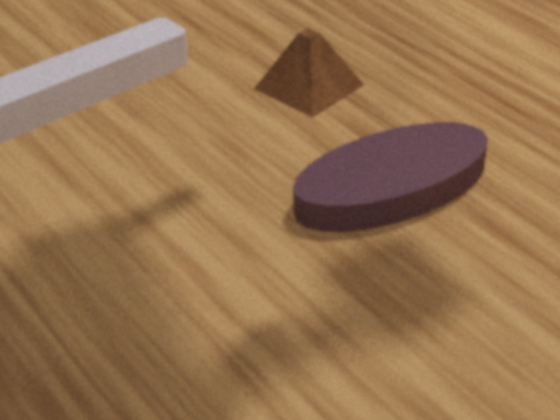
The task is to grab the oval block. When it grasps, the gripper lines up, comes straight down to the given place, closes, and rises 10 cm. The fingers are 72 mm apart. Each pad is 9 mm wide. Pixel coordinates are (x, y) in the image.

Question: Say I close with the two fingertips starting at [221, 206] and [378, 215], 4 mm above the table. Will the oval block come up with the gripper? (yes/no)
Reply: no
